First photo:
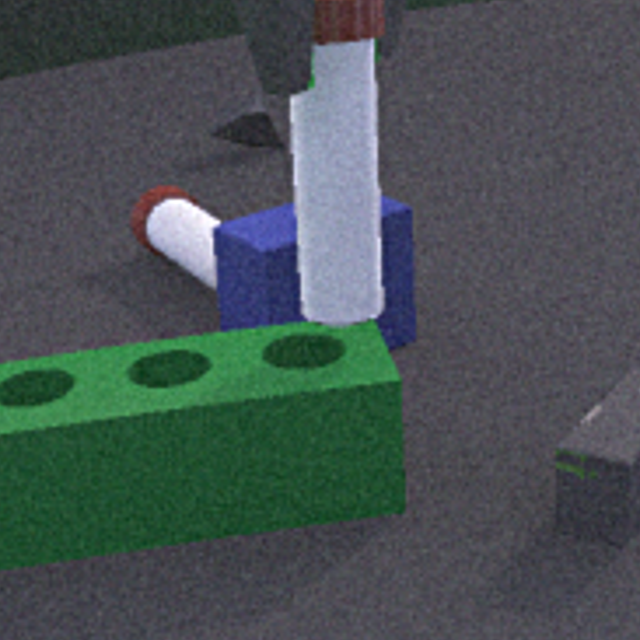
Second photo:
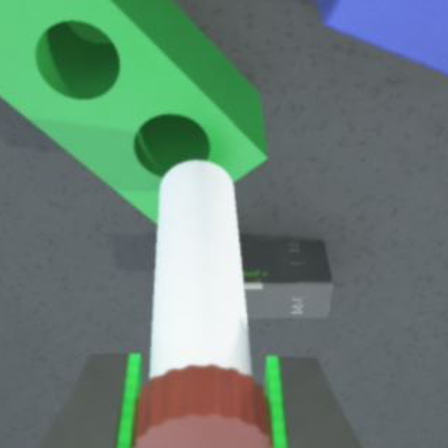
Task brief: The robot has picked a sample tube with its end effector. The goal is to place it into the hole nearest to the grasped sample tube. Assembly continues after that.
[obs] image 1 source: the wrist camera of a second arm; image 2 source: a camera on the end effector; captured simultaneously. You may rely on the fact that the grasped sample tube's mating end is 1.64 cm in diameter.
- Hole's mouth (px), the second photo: (171, 147)
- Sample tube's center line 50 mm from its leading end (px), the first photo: (331, 74)
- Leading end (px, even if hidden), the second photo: (196, 189)
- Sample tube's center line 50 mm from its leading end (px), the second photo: (200, 365)
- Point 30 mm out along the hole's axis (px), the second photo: (163, 232)
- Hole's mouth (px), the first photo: (303, 351)
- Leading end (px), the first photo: (342, 313)
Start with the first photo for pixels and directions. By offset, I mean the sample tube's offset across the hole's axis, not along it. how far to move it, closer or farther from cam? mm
closer, 1.2 mm
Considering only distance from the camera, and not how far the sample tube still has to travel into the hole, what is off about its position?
It is too far from the camera
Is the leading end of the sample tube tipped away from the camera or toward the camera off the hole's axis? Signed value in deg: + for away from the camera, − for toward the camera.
-2
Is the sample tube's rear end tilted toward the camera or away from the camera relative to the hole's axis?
Away
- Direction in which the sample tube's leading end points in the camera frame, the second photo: [-0.02, -0.63, 0.78]
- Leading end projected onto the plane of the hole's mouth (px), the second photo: (197, 170)
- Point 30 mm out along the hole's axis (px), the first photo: (294, 214)
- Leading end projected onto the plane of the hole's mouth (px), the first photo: (344, 345)
